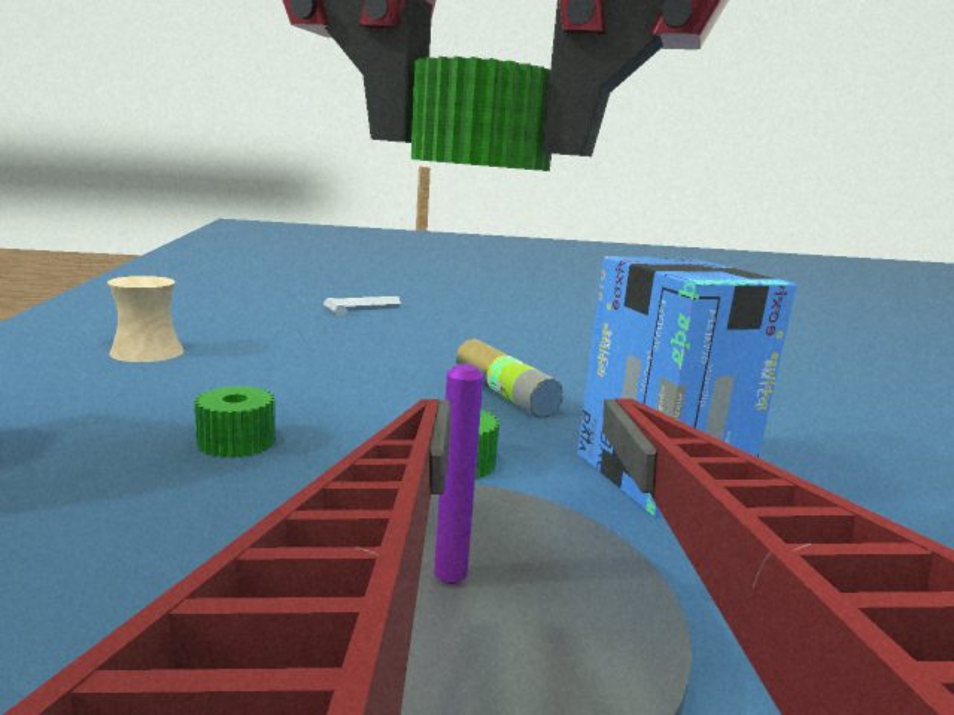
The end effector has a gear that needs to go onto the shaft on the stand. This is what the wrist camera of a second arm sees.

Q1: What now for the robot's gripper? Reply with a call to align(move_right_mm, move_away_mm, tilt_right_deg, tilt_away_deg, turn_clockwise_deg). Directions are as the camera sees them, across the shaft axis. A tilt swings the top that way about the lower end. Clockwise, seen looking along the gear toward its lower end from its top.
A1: align(0.0, 0.0, 0, 0, 0)
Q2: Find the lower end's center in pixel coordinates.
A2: (480, 165)
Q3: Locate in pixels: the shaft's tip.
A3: (465, 367)
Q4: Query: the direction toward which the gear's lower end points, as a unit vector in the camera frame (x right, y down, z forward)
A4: [-0.08, 0.95, 0.30]
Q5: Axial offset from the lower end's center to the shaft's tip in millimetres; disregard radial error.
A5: 41.1 mm
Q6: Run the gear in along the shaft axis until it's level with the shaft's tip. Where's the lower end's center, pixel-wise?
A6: (465, 367)
